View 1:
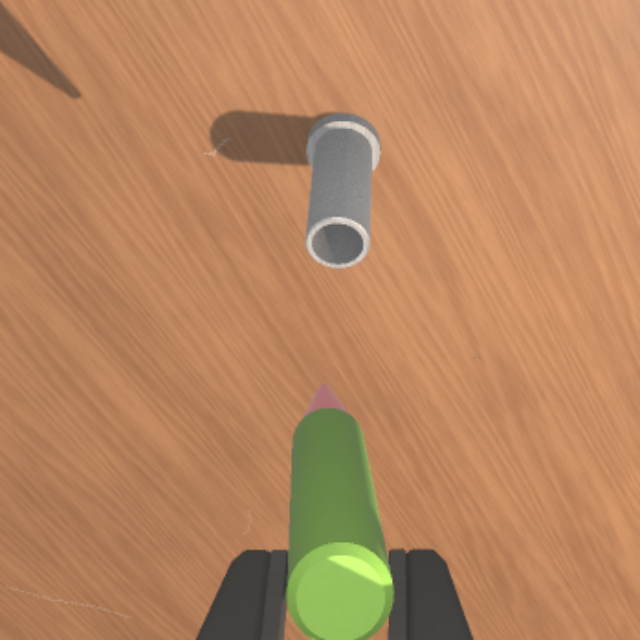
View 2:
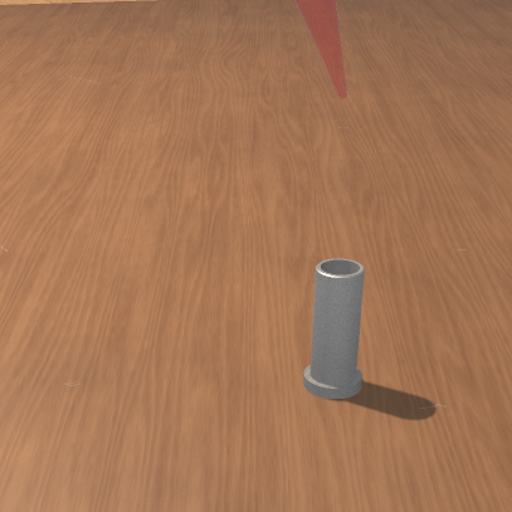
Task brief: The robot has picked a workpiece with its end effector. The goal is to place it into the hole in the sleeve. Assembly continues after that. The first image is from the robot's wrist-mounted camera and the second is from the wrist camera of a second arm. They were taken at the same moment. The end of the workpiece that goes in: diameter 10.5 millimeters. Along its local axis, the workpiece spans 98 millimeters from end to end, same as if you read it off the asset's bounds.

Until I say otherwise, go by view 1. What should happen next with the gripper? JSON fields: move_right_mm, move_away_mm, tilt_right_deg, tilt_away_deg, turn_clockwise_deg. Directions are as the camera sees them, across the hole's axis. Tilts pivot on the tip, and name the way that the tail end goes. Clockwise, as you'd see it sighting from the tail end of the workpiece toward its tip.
{"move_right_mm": 0.9, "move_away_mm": 7.5, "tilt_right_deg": -2, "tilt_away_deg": 33, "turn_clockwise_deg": 0}
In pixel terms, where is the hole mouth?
(337, 244)
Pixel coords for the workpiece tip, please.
(324, 389)
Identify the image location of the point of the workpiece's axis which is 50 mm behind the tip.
(330, 466)
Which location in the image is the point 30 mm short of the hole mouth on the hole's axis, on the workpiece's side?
(332, 333)
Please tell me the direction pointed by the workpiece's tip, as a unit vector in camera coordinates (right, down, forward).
[-0.05, -0.08, 1.00]
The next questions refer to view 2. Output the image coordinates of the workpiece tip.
(343, 96)
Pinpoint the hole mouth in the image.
(340, 267)
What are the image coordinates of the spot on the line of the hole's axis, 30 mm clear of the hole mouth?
(346, 172)
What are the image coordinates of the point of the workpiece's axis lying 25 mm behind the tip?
(322, 24)
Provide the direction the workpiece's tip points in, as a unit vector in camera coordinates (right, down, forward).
[0.38, 0.52, 0.76]
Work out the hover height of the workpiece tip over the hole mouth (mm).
54 mm
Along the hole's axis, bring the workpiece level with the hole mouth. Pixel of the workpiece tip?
(332, 276)
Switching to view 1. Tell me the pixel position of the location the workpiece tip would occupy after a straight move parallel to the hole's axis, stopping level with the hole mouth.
(335, 217)
